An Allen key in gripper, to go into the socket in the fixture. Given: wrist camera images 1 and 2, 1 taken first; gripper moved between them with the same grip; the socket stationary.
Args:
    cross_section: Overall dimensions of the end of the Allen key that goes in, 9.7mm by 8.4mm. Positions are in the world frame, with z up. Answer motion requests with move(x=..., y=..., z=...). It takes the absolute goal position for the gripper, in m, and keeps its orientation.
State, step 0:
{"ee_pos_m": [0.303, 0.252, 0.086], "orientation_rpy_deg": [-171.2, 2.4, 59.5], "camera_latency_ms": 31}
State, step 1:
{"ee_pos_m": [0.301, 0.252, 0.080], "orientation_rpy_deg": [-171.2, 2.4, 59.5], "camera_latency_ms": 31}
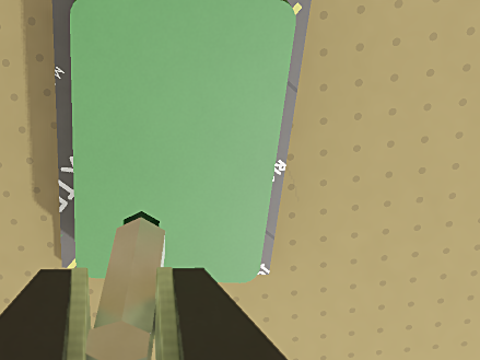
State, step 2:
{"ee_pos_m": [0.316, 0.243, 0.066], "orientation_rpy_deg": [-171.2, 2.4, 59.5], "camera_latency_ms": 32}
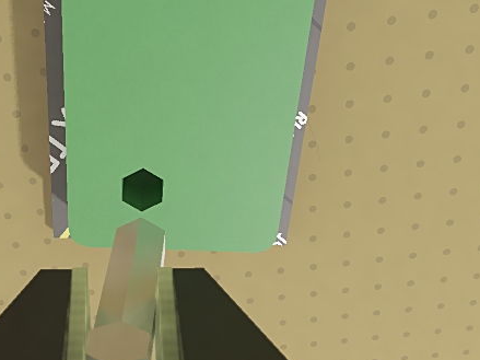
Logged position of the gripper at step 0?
[0.303, 0.252, 0.086]
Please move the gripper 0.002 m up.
move(x=0.316, y=0.243, z=0.068)
